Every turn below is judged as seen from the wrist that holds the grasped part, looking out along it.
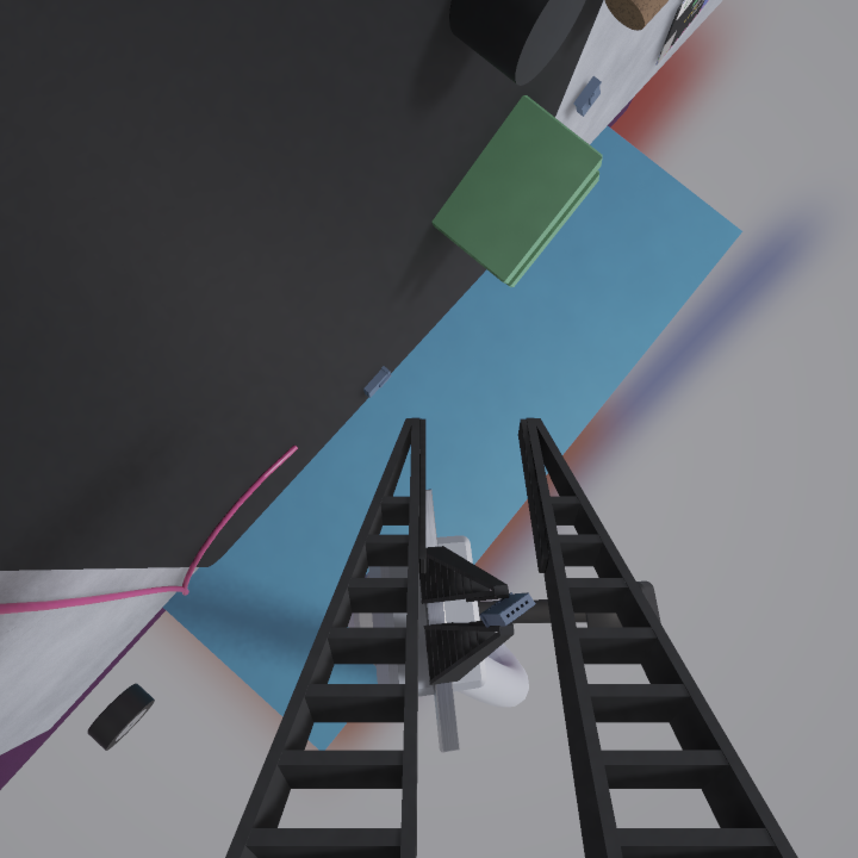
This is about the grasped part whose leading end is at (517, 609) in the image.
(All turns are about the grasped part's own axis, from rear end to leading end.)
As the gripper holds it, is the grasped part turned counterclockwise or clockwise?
Clockwise
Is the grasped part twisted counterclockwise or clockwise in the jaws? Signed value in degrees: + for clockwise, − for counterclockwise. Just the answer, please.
27
